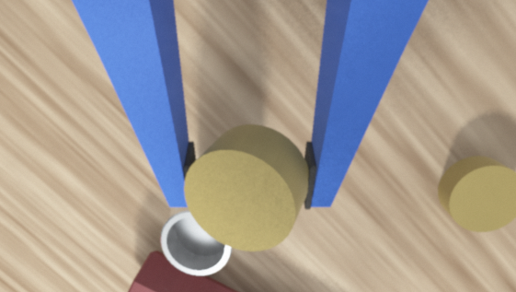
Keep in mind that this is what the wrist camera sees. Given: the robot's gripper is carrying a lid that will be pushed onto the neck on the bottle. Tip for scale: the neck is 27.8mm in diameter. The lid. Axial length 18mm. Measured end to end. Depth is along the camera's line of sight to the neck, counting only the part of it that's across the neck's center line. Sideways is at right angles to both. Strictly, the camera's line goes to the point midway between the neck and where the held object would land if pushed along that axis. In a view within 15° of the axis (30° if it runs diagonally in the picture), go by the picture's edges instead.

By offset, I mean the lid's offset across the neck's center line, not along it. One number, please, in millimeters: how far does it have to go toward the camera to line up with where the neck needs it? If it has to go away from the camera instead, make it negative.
-38.5 mm
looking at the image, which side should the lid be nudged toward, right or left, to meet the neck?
left
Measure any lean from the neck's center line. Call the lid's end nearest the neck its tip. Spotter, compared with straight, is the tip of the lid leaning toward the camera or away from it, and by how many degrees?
Toward the camera, 16°
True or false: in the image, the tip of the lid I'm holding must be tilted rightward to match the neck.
False
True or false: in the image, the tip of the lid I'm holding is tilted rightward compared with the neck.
True
